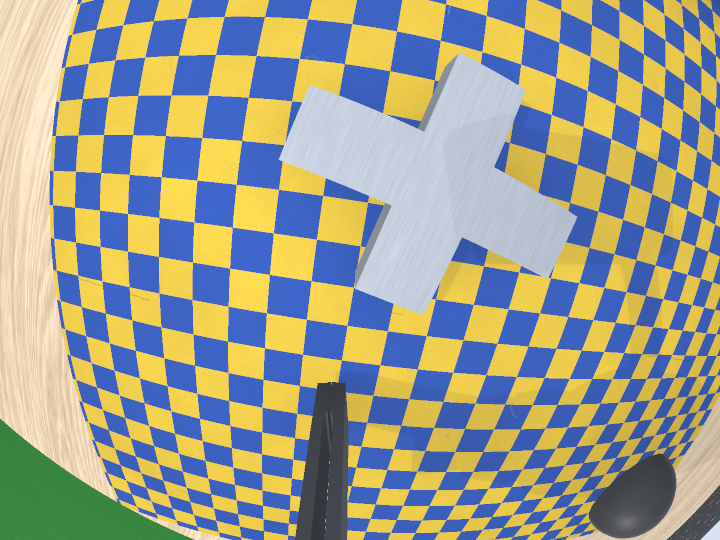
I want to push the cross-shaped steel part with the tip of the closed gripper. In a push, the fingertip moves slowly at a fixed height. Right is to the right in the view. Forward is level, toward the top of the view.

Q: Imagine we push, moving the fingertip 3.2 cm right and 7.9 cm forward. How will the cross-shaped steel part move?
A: It slides along with almost no turn.

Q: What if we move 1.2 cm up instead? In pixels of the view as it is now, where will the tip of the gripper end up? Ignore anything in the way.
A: [332, 429]

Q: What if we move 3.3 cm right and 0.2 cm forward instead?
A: [429, 400]

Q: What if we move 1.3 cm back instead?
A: [335, 433]
